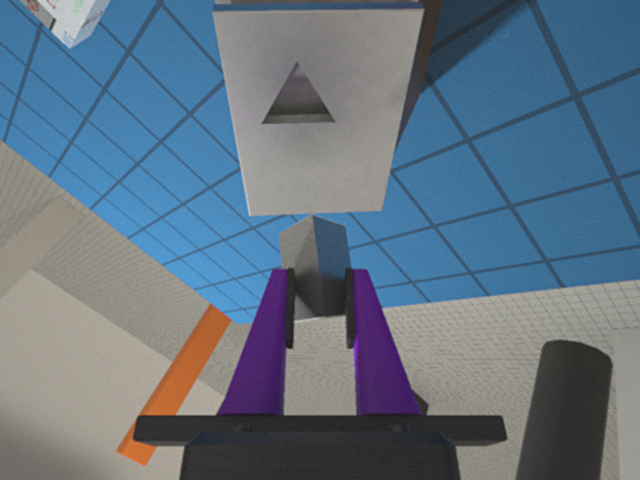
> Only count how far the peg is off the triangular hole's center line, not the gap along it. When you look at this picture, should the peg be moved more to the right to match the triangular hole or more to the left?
left
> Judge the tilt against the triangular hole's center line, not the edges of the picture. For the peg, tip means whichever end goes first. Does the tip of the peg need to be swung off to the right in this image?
Yes.
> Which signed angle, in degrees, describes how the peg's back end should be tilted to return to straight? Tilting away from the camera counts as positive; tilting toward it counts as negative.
-26°
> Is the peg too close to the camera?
No.
